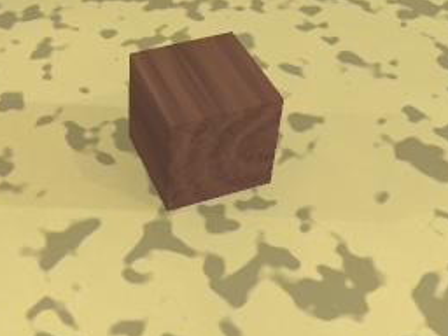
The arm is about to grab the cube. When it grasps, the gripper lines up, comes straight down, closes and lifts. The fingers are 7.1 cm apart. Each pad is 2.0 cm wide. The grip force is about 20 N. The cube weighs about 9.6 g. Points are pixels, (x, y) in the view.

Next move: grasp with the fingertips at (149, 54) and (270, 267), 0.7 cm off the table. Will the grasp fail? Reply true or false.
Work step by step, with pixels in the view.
Way in: clear.
The fingers overlap it by 1.8 cm from their tips.
Width at the pads: 2.5 cm
Once gripped, the pads press on it head-on.
Weight: about 9.6 g
Center of mass: (200, 119), 0.1 cm horizontally from the middle of where it's gripped
The pads can hold that.
Answer: false
